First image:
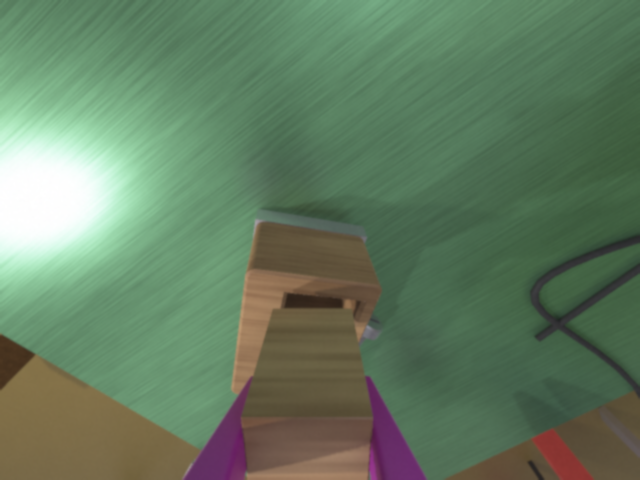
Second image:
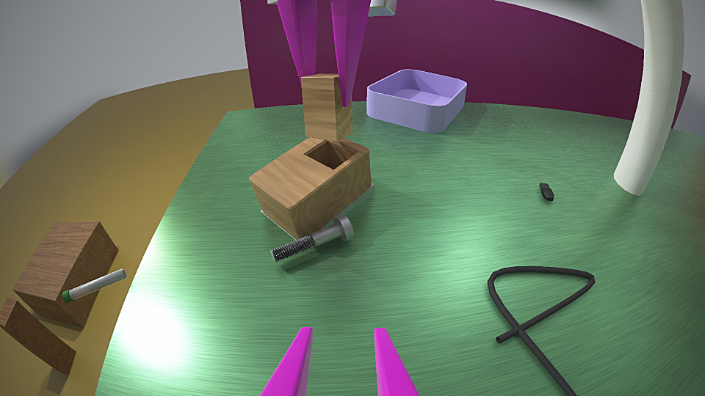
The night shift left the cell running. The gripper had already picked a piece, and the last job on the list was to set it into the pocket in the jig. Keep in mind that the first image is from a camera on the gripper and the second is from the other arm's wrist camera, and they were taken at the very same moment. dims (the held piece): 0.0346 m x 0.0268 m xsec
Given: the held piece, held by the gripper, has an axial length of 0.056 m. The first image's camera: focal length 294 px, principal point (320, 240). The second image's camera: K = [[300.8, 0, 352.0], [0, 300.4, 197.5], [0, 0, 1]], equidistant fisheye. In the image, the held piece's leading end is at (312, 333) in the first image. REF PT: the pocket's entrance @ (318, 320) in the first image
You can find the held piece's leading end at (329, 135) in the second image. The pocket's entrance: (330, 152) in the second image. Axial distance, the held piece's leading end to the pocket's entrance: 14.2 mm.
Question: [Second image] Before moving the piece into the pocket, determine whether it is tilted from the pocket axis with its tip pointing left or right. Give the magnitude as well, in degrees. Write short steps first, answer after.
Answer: Tip at (329, 135)
50 mm back along its center line: (326, 81)
If it were straight, that would be at (321, 85)
The difference has a component of 5.8 px right
At about 1.17 px/mm, that's 5.8 / 1.17 = 5.0 mm
Its tail end leans asin(5.0 / 50) = 6° that way, so its tip points left
Answer: Left, 6°
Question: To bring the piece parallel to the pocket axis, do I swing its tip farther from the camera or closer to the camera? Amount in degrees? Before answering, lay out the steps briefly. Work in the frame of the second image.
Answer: If it were straight, the piece would be seen about 58° from end-on
It's seen about 73° from end-on
Its tail end leans 73 - 58 = 15° farther from the camera, so its tip points closer to the camera
Answer: Farther, 15°
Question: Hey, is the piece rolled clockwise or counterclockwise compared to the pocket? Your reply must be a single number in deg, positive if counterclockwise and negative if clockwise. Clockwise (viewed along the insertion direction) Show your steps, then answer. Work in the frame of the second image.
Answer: Across its tip, its midline runs from (314, 132) to (344, 137)
Matched to the pocket, that would run from (317, 132) to (342, 138)
So it's rolled about 12° counterclockwise
Answer: +12
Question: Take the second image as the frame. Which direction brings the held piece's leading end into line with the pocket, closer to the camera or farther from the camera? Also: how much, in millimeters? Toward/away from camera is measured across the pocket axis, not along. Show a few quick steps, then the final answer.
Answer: The second image: tip at (329, 135), pocket at (330, 152)
The first image: tip at (312, 333), pocket at (318, 320)
Let g be the gap along the axis, d the offset away from the second image's camera, and s the offset to the right in the second image
s ≈ 1.5 mm
In the second image it looks 16.4 mm out along the axis: 0.82 g + 0.58 d = 16.4
In the first image it looks 5.4 mm out along the axis: 0.74 g - 0.55 d - 0.38 s = 5.4
Solving: g = 14.2 mm, d = 8.2 mm
Answer: Closer, 8.2 mm
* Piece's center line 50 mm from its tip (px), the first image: (308, 436)
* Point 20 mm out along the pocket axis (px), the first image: (322, 354)
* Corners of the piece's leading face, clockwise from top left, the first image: (274, 308), (350, 308), (348, 357), (276, 357)
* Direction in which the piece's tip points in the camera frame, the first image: [0.00, -0.30, 0.95]
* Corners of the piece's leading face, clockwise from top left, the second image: (306, 136), (322, 129), (352, 133), (336, 141)
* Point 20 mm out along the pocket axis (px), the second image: (327, 134)
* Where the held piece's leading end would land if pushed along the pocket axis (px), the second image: (331, 147)
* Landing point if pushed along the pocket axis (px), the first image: (310, 310)
